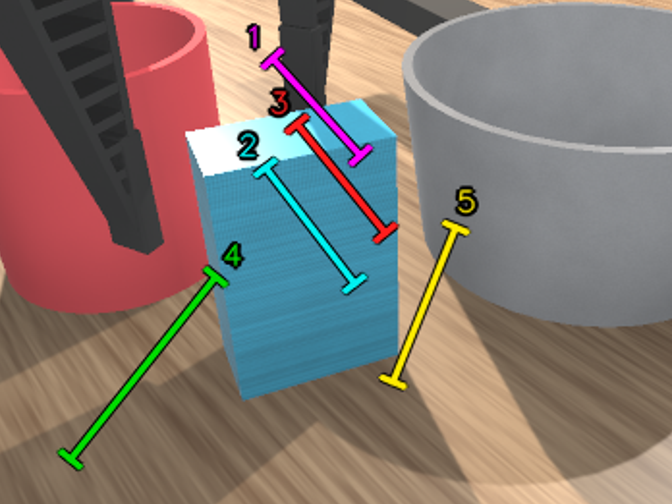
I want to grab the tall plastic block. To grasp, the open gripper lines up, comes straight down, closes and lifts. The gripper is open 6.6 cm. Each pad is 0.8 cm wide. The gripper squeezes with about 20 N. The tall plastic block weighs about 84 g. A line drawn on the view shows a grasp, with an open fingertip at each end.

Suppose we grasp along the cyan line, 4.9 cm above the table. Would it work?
Yes
